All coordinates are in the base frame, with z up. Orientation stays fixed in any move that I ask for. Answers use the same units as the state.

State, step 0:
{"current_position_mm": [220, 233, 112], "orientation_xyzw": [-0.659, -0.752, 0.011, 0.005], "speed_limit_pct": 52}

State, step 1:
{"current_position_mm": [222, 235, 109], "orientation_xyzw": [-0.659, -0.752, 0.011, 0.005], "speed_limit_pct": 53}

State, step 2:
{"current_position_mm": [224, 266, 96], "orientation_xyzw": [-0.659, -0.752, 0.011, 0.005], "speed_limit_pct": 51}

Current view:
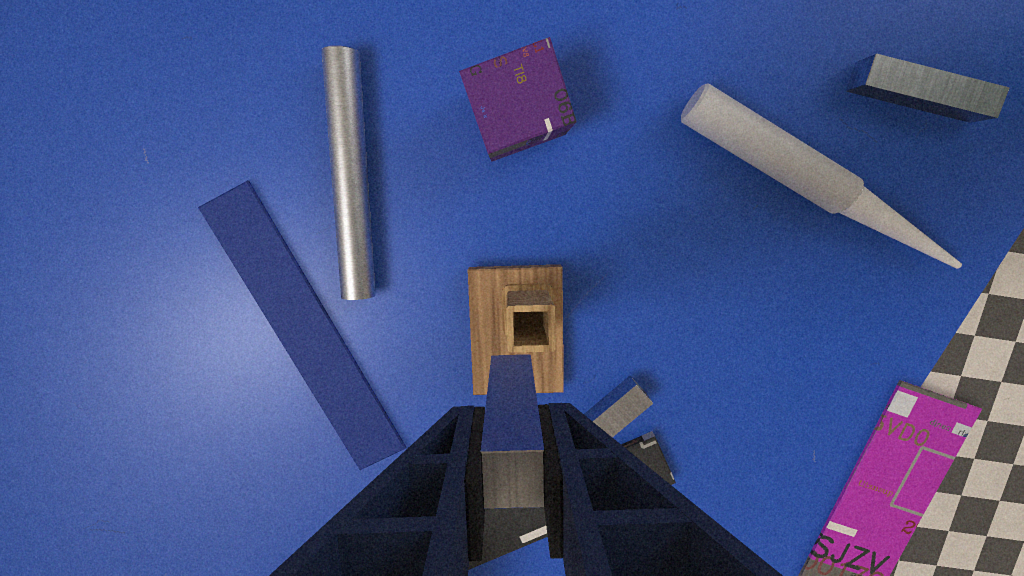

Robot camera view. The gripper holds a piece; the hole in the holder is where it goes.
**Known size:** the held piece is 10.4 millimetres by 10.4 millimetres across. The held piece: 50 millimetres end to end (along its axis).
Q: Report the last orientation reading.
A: [-0.659, -0.752, 0.011, 0.005]

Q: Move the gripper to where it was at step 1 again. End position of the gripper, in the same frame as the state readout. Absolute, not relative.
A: [222, 235, 109]
